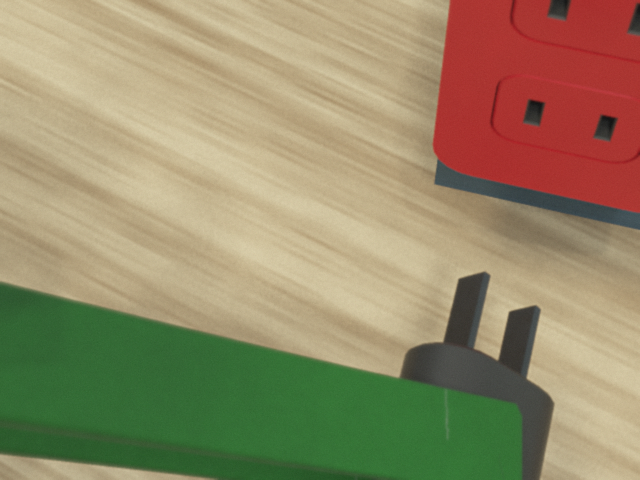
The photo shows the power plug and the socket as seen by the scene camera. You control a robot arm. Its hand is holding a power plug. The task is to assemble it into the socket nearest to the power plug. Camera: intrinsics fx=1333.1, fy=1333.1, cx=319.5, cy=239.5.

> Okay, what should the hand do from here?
Roll the power plug 40° counterclockwise, as seen from its rear end. Shift the power plug 5 mm right and 8 mm toward the camera. Then slide it straight in.
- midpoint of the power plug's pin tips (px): (500, 292)
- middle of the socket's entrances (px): (569, 120)
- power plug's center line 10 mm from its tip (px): (488, 344)
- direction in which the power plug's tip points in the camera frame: [0.26, -0.86, 0.44]
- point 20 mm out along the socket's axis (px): (548, 217)
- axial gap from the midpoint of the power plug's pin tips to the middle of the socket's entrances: 32 mm
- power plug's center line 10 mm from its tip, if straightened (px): (488, 344)
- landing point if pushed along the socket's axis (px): (534, 138)
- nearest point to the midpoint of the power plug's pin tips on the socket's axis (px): (536, 278)
